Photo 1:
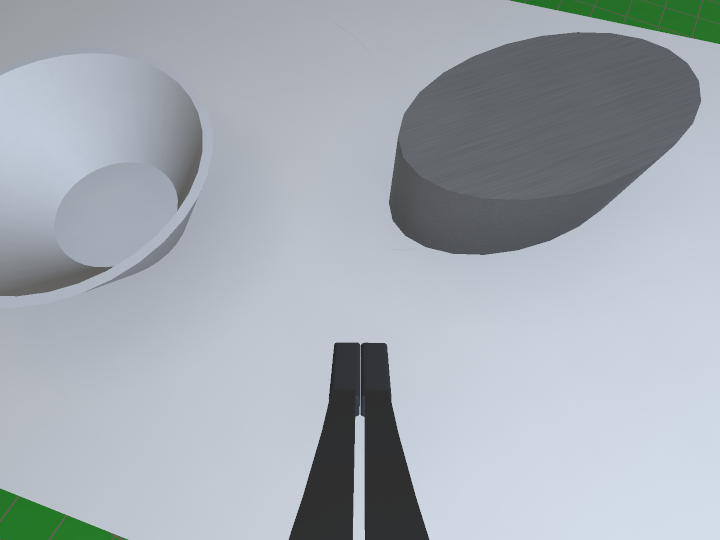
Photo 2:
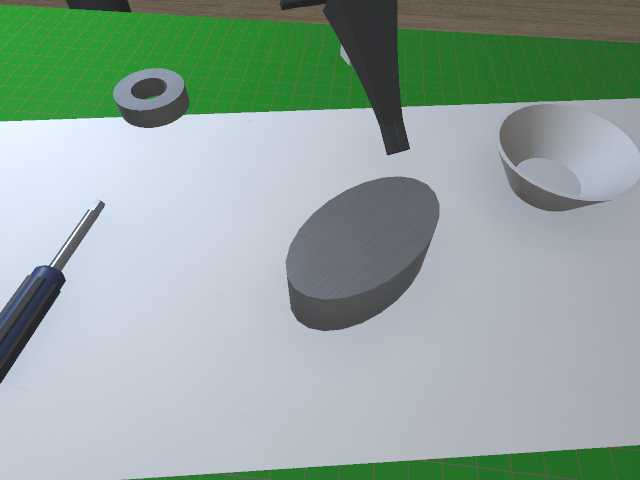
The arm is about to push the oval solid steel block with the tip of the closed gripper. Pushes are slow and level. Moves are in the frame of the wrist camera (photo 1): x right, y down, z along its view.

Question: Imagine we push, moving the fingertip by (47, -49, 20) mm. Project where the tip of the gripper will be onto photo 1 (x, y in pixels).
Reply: (480, 214)

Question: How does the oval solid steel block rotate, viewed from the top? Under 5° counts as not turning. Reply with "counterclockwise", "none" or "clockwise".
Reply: none

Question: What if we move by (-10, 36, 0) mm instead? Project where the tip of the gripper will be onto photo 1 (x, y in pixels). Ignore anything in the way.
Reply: (331, 456)

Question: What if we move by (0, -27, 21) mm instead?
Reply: (360, 271)
